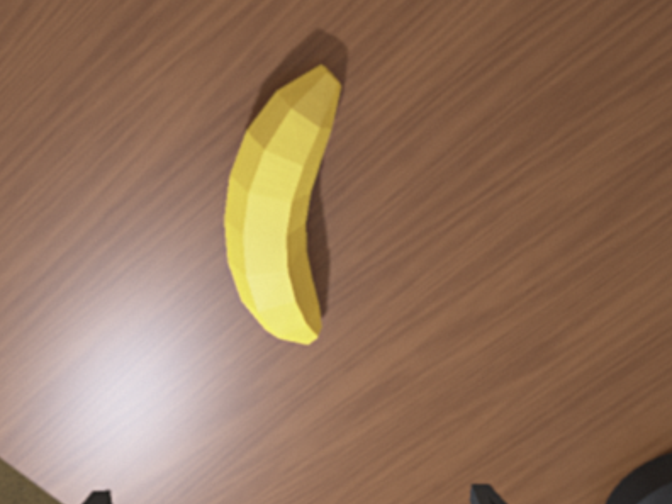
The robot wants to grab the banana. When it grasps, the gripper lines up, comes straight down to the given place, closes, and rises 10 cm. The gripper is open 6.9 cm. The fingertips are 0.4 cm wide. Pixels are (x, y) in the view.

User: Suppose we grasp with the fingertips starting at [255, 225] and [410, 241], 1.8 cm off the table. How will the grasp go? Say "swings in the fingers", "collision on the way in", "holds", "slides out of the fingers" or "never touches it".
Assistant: collision on the way in
